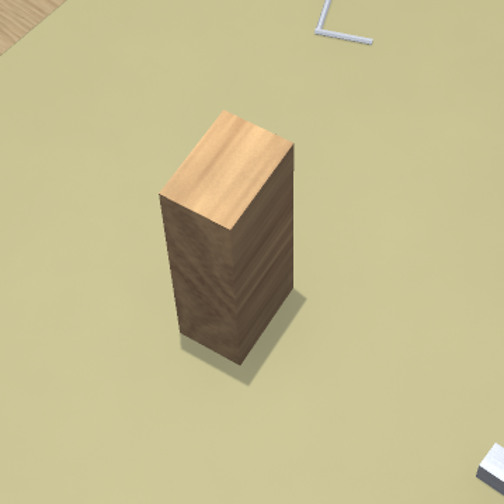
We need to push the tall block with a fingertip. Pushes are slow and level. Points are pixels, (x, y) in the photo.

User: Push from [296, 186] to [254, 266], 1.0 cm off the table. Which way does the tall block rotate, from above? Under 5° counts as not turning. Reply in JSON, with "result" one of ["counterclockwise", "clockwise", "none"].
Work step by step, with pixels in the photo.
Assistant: In the photo, it goes mostly down.
The center of mass is at [232, 245]. Projected to the push's height, it's at [236, 298].
The push's line passes through the center of mass.
Pushing down, through the center of mass, slides it with almost no turn.
Answer: {"result": "none"}
